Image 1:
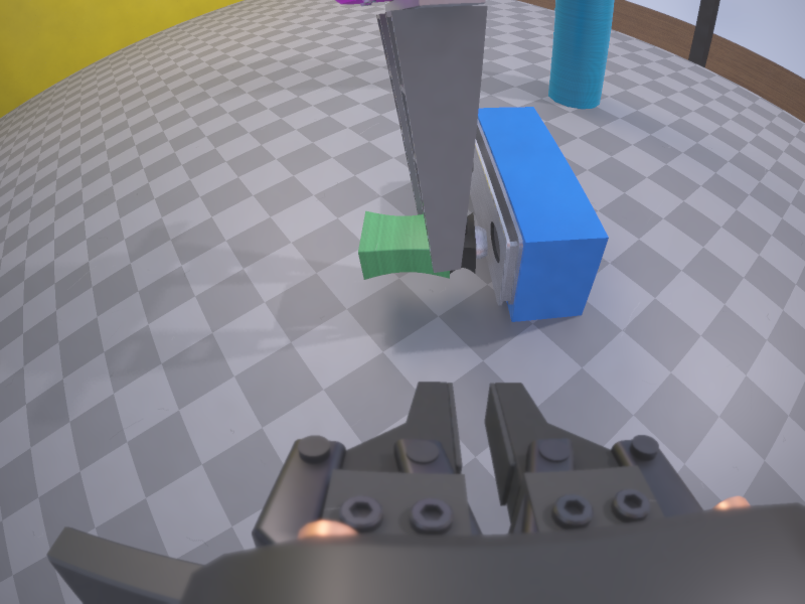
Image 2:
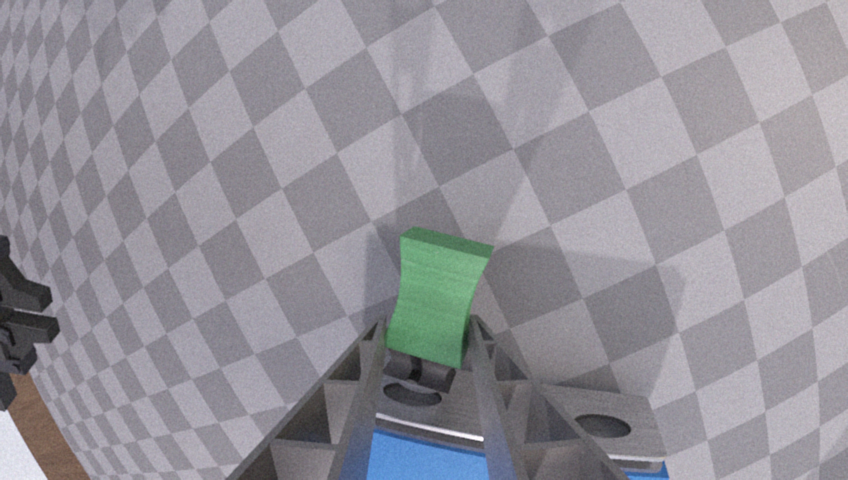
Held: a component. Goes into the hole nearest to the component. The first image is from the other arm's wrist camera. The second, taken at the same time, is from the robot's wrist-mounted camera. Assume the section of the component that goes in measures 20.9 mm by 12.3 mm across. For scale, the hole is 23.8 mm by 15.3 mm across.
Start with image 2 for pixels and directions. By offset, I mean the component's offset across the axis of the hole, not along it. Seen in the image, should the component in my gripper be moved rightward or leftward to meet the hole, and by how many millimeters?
Leftward, 1.7 mm

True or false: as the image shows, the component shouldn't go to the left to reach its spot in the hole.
False

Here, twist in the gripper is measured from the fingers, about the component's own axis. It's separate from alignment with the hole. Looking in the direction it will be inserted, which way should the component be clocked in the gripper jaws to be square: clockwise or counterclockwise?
Counterclockwise

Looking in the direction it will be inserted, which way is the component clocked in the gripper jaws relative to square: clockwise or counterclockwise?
Clockwise

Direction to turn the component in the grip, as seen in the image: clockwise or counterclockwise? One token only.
counterclockwise

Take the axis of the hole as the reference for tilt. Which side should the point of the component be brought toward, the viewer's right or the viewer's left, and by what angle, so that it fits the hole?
The viewer's right, 6.1°

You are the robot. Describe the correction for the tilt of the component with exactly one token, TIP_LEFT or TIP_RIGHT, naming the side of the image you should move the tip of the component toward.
TIP_RIGHT
